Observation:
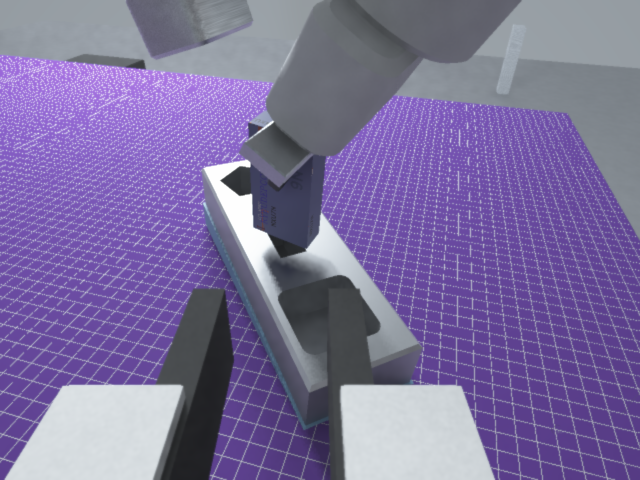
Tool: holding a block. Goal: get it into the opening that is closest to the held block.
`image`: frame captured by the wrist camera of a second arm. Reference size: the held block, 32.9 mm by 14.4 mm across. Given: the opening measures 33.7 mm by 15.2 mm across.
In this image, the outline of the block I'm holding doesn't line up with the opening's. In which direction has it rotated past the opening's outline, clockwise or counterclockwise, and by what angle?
Counterclockwise, 38°.

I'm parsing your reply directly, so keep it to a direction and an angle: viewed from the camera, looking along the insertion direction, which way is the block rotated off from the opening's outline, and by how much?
counterclockwise 38°

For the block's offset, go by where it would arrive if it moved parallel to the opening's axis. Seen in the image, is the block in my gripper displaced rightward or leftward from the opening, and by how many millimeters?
Rightward, 1.9 mm

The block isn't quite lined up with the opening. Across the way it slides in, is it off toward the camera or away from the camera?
toward

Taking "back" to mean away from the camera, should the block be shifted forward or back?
back
